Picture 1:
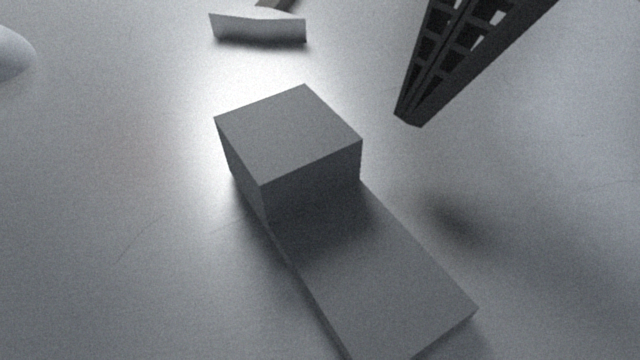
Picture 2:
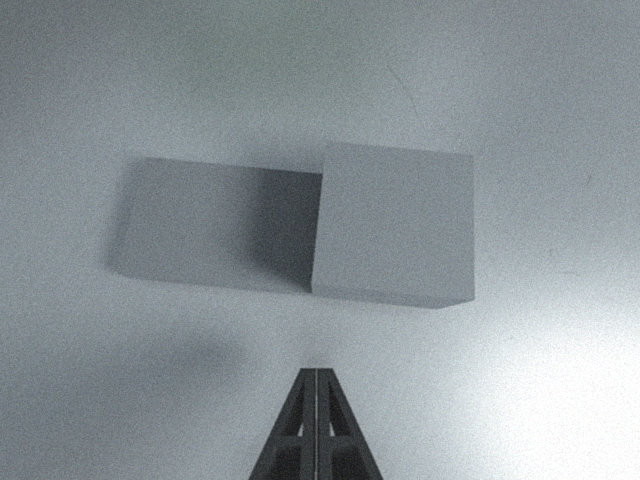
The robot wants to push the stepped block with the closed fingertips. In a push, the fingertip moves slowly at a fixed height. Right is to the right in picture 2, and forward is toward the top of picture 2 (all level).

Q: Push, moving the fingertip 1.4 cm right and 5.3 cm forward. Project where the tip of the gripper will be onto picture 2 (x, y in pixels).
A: [355, 226]

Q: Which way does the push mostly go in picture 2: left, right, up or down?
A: up

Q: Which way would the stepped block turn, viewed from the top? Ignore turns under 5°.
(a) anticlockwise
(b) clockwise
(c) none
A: a

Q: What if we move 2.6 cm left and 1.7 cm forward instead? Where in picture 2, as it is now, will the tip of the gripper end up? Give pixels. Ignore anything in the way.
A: [237, 332]

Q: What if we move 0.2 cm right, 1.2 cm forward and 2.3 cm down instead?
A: [322, 345]
